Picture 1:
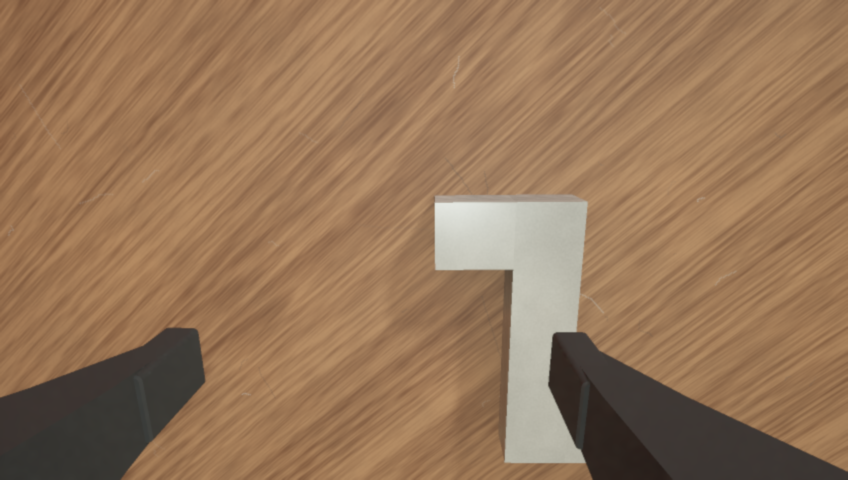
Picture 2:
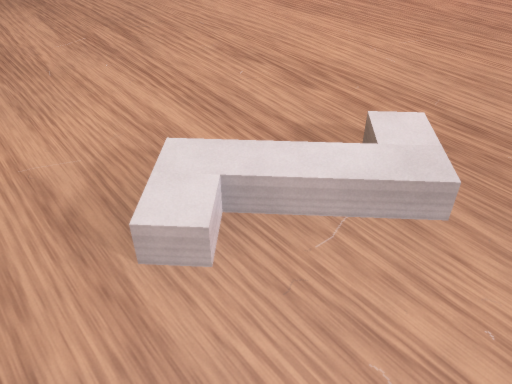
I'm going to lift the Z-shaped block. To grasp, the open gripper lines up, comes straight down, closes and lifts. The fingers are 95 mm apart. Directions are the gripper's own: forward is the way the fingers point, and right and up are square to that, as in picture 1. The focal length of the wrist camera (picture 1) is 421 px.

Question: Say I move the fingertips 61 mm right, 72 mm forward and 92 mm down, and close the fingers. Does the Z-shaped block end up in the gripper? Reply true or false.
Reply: false

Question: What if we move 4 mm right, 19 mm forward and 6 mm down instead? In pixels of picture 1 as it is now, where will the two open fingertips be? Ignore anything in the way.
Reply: (247, 341) and (543, 344)

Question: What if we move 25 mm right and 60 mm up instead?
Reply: (274, 129) and (677, 130)

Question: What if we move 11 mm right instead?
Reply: (243, 356) and (591, 360)

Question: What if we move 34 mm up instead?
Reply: (185, 234) and (560, 237)
